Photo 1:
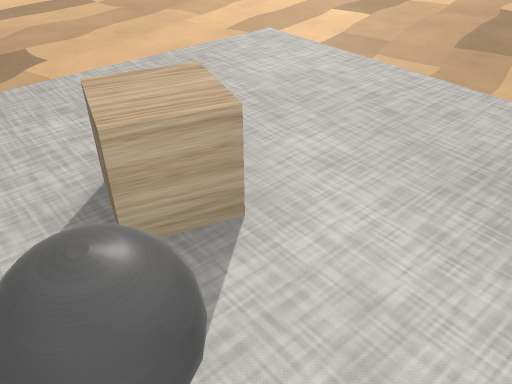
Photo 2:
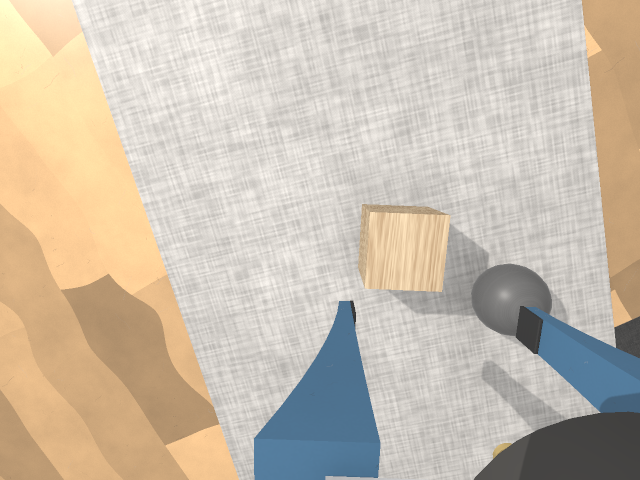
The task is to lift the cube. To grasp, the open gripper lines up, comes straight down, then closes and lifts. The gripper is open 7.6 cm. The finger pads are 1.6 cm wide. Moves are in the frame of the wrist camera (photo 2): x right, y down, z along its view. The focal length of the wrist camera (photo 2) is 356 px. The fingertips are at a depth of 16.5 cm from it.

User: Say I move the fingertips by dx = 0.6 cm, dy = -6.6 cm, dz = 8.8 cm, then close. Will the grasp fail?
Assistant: Yes

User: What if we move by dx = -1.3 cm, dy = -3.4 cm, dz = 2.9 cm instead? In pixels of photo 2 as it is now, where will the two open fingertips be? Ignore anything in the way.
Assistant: (323, 242) and (463, 246)

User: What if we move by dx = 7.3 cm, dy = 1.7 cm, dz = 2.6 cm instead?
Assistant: (484, 337) and (627, 342)
